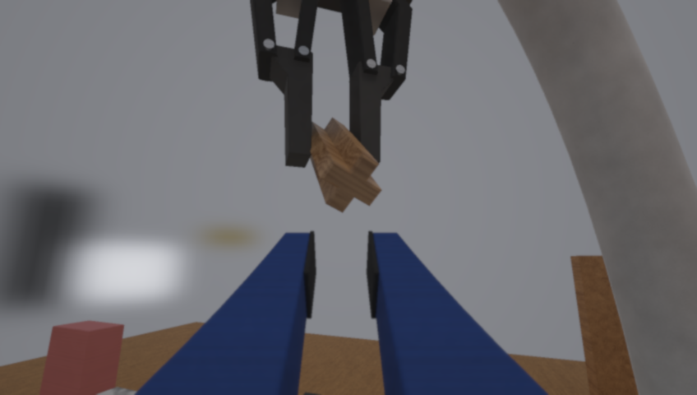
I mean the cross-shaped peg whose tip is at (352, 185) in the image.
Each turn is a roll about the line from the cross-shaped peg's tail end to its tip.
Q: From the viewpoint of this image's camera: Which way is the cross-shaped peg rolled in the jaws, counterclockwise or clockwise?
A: clockwise
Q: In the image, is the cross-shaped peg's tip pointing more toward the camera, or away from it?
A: toward
